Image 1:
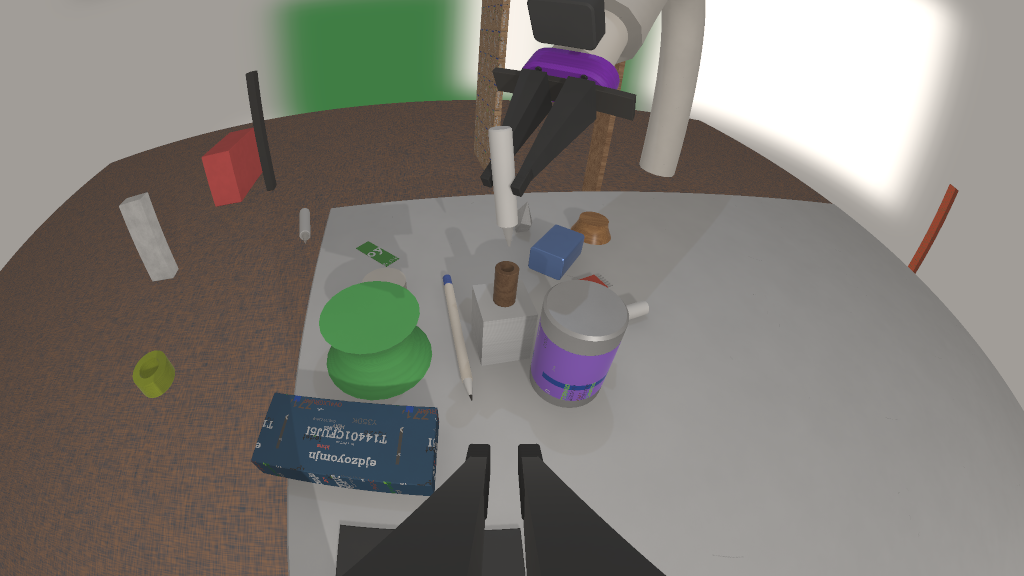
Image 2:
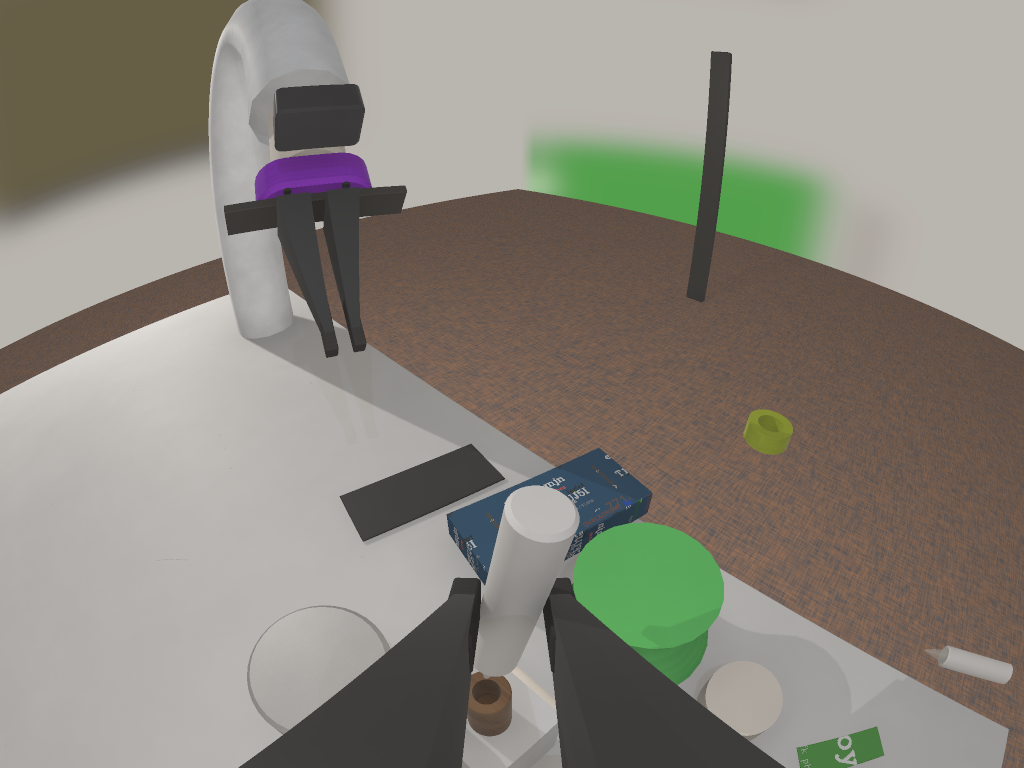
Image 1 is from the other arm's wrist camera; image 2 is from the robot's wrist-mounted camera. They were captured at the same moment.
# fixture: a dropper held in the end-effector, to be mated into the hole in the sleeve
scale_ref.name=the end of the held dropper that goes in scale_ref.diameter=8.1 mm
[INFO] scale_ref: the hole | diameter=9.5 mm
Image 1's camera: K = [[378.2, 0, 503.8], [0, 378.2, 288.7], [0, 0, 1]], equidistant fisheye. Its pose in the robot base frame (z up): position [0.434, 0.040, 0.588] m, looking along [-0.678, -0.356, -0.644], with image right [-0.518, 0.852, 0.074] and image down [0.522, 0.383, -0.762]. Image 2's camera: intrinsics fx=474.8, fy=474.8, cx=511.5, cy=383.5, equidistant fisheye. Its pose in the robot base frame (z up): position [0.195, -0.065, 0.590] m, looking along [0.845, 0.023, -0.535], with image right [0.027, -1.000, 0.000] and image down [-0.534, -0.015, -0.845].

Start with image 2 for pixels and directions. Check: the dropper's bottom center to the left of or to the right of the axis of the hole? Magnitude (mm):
right, 1 mm

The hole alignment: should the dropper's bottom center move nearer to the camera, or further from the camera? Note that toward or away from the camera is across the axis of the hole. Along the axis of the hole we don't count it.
further

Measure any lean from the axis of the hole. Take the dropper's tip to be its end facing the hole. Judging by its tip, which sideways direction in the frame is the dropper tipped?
Left

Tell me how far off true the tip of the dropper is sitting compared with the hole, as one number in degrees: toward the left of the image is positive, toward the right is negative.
9.6°

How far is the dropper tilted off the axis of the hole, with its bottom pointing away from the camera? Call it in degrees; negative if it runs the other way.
1.5

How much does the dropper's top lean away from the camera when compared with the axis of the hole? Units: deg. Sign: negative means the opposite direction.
-1.5
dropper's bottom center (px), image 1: (509, 246)
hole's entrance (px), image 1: (507, 267)
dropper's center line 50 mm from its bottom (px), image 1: (503, 172)
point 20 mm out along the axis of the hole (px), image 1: (509, 243)
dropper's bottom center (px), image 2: (486, 676)
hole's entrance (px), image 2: (486, 691)
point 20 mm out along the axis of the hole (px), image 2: (483, 669)
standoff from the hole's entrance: 17 mm
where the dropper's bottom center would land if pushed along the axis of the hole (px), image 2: (488, 694)
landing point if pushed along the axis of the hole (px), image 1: (507, 266)

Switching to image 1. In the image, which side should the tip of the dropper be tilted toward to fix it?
Left
